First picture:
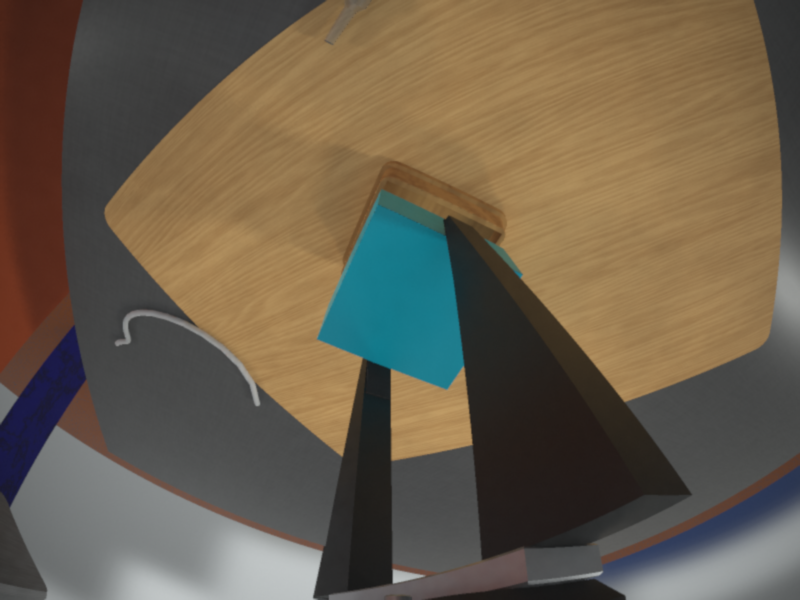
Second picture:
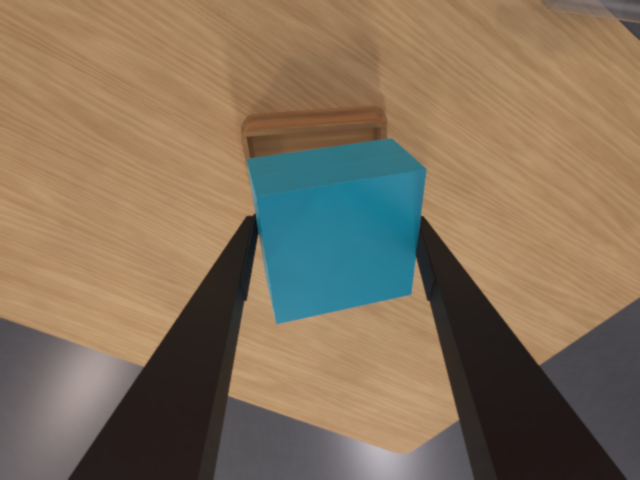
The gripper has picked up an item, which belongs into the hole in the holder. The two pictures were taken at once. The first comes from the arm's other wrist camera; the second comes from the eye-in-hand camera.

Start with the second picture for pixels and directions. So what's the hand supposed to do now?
Tilt the item's rear end 14° to the left, pivoting on its leading end. Shift the item 2.8 mm to the left and 2.4 mm further from the camera. Then guide it straight in.

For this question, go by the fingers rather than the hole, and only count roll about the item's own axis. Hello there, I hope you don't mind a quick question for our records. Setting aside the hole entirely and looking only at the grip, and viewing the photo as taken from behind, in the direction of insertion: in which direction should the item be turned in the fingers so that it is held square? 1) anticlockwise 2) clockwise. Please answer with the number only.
2

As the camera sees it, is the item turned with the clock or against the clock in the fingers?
against

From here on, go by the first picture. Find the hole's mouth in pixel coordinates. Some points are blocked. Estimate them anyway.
(419, 255)

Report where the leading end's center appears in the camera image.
(413, 276)

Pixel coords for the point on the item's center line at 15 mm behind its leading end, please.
(415, 291)

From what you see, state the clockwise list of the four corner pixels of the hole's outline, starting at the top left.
(387, 180), (502, 234), (444, 317), (344, 276)

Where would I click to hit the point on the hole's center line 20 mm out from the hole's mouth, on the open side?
(416, 280)

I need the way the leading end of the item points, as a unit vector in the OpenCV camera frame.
[-0.01, -0.44, 0.90]

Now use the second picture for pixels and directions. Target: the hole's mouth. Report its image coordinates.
(317, 191)

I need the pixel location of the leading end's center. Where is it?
(324, 212)

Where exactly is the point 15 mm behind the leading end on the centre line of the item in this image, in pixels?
(334, 231)

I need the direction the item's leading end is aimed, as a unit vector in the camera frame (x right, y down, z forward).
[-0.25, -0.55, 0.80]

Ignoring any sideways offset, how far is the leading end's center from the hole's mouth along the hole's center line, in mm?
22.6 mm

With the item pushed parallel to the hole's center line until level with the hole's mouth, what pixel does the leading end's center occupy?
(323, 186)

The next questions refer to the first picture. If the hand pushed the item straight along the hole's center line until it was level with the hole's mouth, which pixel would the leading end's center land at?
(417, 249)
